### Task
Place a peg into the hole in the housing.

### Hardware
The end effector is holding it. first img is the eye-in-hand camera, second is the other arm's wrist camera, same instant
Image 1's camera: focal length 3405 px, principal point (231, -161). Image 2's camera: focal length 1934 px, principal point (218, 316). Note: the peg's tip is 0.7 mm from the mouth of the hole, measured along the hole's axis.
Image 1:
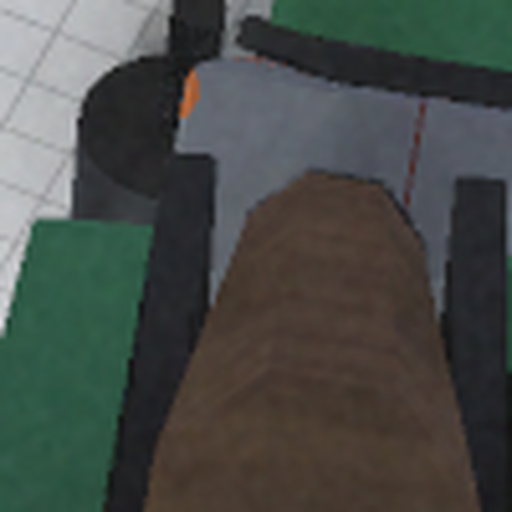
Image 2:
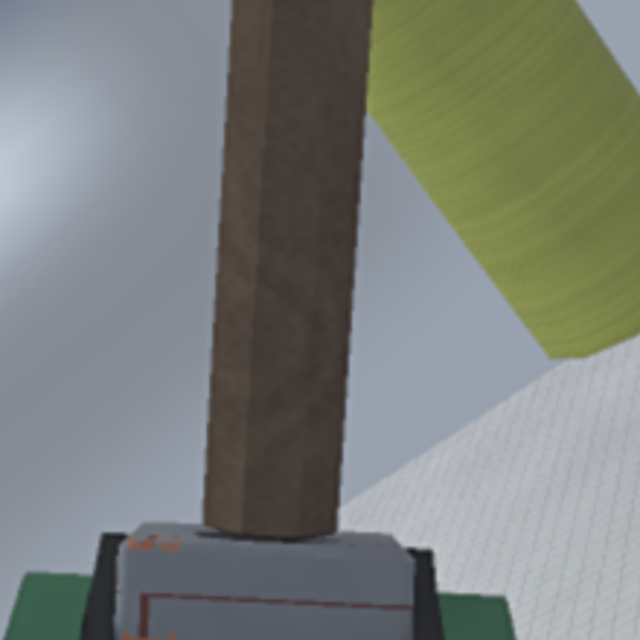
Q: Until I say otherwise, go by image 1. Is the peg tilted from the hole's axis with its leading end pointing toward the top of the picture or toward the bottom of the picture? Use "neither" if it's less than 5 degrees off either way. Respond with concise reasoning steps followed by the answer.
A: Leading end at (329, 264)
50 mm back along its center line: (316, 416)
If it were straight, that would be at (59, 392)
The difference has a component of 20.9 px toward the bottom of the picture
At about 32.55 px/mm, that's 20.9 / 32.55 = 0.6 mm
Its tail end leans asin(0.6 / 50) = 1° that way, so its leading end points toward the top of the picture
Answer: neither
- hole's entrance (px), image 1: (331, 266)
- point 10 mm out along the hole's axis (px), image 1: (292, 284)
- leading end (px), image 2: (269, 524)
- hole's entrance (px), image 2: (267, 536)
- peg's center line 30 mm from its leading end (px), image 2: (301, 13)
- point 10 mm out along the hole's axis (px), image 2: (275, 368)
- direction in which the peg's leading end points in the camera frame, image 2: [-0.06, 0.99, 0.12]
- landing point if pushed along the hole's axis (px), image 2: (269, 536)
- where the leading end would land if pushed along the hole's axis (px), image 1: (331, 263)

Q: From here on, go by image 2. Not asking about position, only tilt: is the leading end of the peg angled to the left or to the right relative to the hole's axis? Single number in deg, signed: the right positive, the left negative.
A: -1

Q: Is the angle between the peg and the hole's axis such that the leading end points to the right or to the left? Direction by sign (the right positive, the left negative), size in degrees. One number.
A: -1
